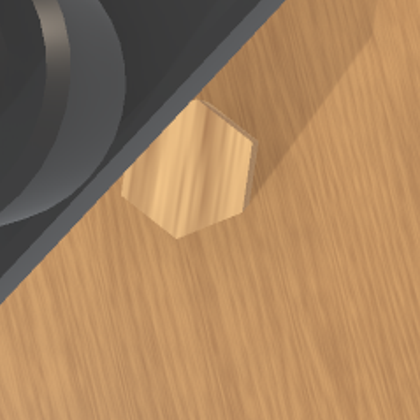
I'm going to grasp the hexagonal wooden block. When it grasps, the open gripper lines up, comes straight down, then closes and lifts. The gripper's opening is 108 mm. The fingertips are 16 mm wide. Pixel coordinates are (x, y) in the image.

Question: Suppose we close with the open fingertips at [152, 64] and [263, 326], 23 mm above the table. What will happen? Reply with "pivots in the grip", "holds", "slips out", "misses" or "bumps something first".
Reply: holds
